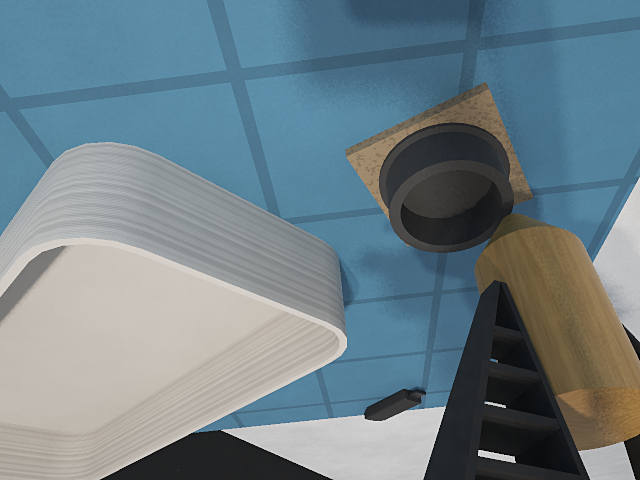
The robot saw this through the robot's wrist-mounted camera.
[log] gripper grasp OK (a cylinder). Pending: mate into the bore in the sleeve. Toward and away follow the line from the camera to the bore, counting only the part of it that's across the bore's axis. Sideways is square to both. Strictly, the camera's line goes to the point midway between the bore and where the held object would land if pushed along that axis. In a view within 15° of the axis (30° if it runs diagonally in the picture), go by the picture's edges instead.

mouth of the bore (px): [450, 210]
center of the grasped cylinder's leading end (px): [513, 222]
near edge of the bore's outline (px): [437, 173]
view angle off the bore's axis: 43°
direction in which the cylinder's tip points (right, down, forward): [0.01, -0.70, 0.71]
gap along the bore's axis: 0.17 cm
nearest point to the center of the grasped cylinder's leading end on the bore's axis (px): [451, 214]
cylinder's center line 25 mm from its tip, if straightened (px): [538, 291]
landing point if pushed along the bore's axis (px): [511, 217]
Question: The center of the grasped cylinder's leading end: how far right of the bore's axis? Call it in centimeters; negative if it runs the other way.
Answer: 1.49
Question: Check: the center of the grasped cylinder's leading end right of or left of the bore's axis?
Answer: right
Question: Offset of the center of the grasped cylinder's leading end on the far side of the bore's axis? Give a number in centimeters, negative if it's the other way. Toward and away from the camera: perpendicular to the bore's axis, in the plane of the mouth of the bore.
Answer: 0.93
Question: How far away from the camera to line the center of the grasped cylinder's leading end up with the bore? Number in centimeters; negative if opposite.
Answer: -0.93
